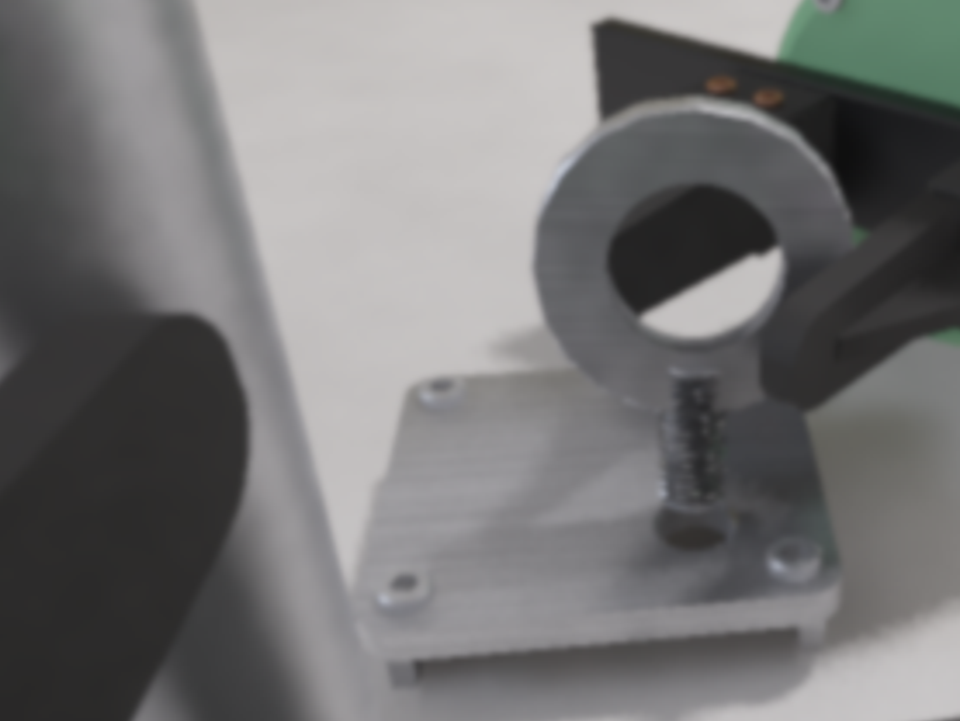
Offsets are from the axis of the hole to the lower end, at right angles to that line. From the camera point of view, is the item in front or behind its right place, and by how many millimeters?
Behind, 2.0 mm

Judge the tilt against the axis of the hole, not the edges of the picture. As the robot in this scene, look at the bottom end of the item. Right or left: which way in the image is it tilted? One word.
left

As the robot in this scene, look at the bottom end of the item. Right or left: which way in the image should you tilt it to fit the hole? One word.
right

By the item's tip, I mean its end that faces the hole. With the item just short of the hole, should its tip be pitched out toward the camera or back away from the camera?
Back away from the camera

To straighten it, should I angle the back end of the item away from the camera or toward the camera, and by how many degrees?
Toward the camera, 9 degrees

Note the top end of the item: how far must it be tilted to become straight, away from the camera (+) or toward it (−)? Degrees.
-9°
